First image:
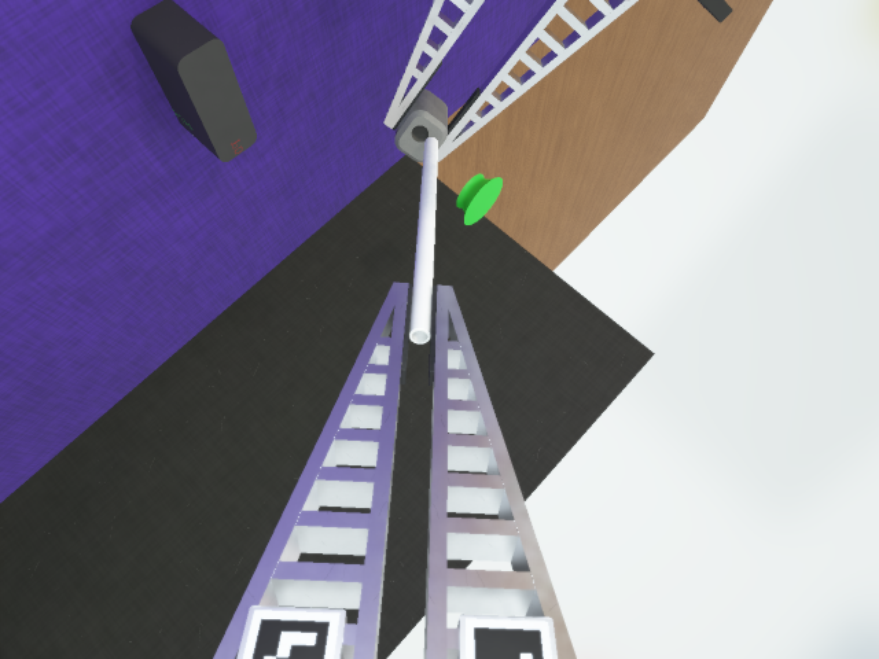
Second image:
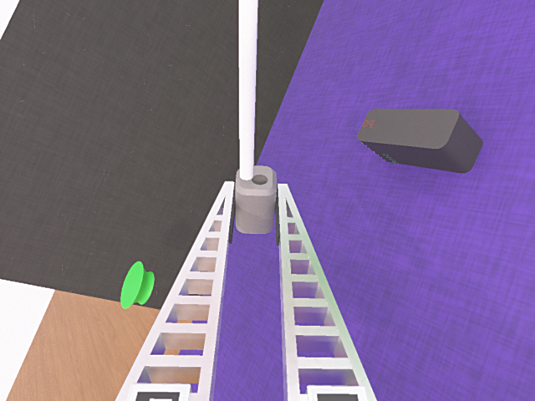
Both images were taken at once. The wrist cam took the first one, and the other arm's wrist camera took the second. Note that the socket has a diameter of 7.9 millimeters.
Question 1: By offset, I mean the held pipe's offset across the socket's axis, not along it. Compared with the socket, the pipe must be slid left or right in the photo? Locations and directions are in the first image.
Left
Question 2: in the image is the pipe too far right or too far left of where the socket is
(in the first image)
too far right
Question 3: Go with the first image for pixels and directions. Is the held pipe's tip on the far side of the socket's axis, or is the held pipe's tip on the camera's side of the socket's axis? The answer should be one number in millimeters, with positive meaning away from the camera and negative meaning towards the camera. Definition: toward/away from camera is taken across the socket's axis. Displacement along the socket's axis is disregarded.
+3.0
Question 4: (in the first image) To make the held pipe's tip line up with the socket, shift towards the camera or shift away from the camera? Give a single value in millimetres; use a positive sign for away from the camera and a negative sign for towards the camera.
-3.0
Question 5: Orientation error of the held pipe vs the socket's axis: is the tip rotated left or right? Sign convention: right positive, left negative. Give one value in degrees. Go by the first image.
0
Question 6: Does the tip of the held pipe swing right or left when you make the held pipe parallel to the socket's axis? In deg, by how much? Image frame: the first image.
0 deg
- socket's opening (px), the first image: (420, 133)
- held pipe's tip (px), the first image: (431, 143)
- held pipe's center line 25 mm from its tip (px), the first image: (430, 169)
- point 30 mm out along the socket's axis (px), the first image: (417, 164)
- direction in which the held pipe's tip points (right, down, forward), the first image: [0.01, -0.68, 0.73]
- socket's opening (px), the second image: (259, 179)
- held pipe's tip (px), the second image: (246, 175)
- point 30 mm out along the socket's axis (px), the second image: (262, 123)
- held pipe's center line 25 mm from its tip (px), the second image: (247, 129)
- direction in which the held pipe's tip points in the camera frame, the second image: [-0.05, 0.73, 0.68]
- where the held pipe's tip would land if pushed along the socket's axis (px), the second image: (246, 179)
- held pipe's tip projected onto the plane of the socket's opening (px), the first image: (431, 141)
